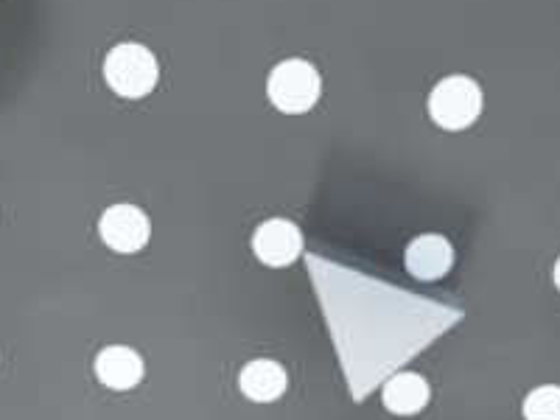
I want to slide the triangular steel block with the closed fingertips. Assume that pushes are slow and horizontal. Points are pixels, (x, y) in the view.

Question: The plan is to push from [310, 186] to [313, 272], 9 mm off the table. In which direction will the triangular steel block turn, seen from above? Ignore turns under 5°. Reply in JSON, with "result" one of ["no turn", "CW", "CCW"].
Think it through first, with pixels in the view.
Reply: In the view, it goes mostly down.
The center of mass is at [371, 313].
The push's line passes left of the center of mass.
Pushing down, left of the center of mass, turns it counterclockwise.
Answer: {"result": "CCW"}
